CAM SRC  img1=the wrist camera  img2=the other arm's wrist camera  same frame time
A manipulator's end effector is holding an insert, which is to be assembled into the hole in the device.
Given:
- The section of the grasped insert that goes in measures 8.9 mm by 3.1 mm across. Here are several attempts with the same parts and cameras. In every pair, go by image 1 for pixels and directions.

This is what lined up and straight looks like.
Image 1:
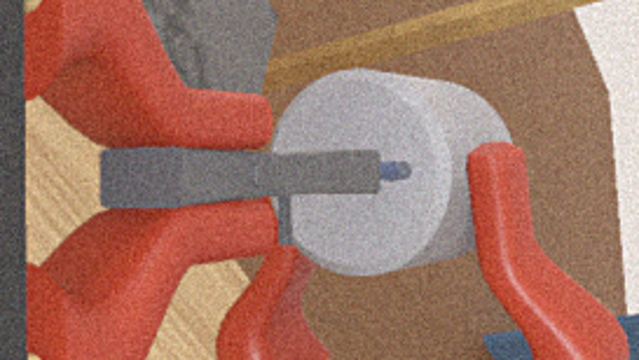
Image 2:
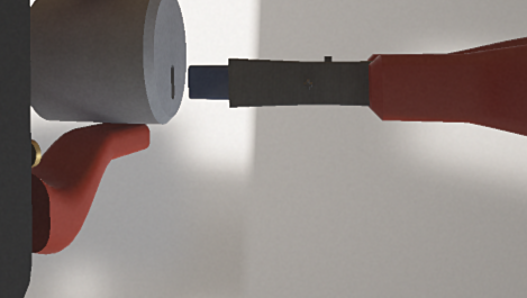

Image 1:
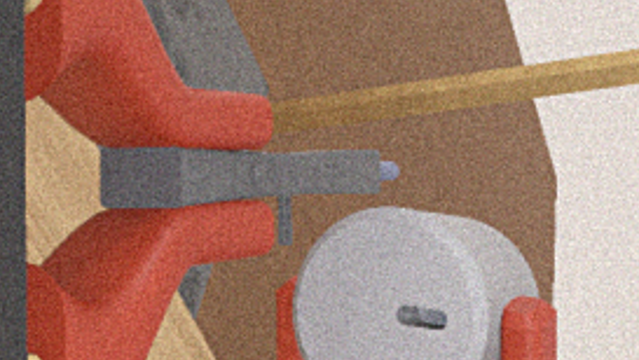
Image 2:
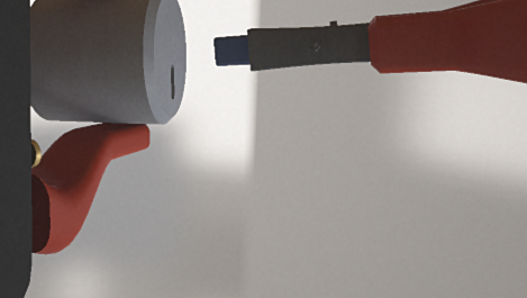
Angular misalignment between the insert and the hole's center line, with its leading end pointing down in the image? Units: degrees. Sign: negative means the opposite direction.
-6
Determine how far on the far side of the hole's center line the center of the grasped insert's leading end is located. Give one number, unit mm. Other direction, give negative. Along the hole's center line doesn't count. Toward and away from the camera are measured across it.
6.7
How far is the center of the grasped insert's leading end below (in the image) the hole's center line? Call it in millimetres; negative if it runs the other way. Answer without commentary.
-23.8
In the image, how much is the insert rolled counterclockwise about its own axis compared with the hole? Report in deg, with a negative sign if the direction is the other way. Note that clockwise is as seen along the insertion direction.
5
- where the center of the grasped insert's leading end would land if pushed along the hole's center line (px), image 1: [392, 174]
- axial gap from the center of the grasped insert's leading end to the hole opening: 7.1 mm

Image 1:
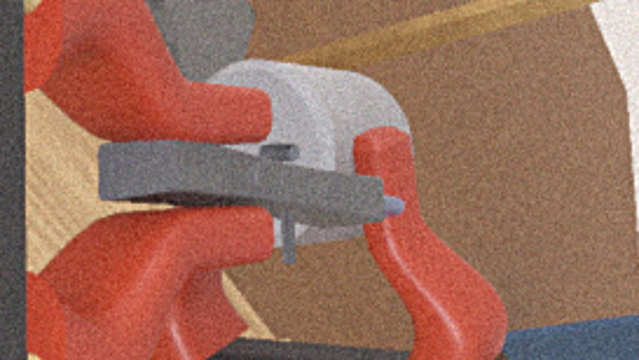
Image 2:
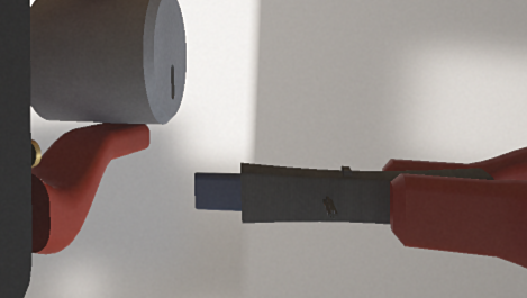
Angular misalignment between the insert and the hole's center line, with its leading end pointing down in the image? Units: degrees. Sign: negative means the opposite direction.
7
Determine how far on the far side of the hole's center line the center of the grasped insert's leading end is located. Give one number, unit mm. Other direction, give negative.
-24.8
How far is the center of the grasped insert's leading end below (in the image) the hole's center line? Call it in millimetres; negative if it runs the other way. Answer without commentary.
10.4
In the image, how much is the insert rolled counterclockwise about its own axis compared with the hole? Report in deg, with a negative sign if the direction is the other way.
7
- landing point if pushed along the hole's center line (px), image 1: [402, 206]
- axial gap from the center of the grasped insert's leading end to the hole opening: 7.8 mm
